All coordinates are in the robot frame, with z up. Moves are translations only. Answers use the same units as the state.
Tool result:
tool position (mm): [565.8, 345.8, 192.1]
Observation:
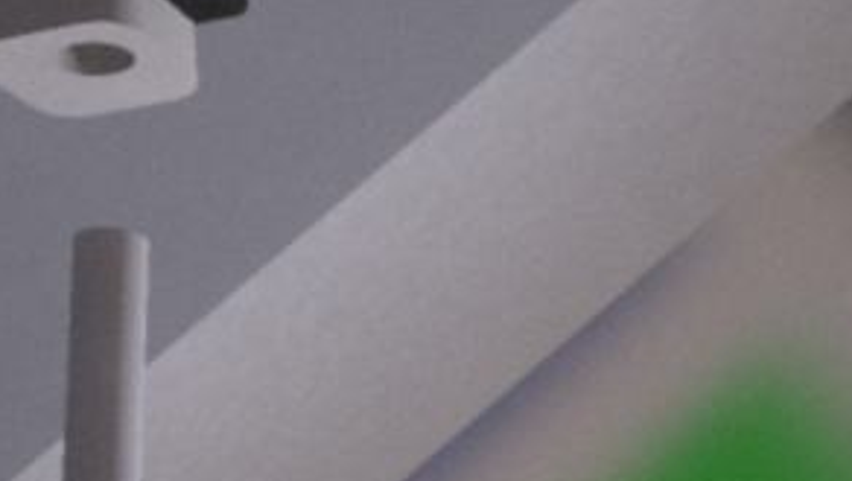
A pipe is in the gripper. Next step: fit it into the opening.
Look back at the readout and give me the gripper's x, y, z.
[565.8, 345.8, 192.1]
